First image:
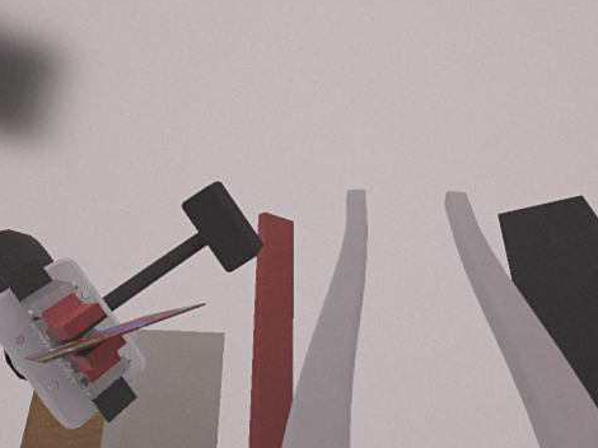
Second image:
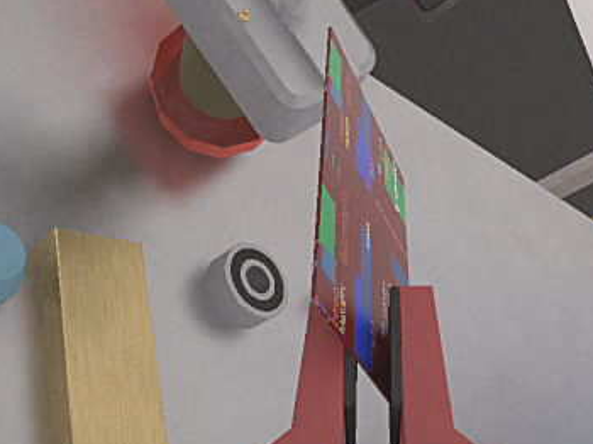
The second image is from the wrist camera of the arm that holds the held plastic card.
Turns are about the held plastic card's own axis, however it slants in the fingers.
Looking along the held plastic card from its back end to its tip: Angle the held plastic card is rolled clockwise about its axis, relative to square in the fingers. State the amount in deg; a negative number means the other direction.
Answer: -21
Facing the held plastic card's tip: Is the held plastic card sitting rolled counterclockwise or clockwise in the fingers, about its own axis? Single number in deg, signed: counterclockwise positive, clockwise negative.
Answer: -21
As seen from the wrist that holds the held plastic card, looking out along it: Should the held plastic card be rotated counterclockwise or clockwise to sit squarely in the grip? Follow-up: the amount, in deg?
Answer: clockwise, 21°
